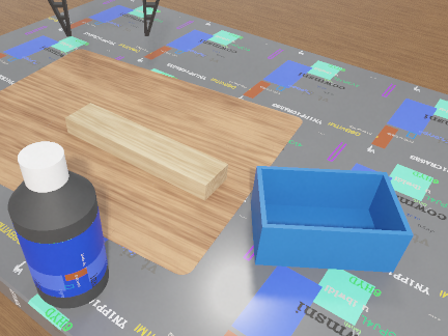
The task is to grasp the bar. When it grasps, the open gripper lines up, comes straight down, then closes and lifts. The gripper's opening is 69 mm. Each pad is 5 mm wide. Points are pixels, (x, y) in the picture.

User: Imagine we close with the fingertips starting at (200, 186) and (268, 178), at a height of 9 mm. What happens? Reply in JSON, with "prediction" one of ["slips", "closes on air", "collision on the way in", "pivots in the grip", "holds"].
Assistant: {"prediction": "collision on the way in"}
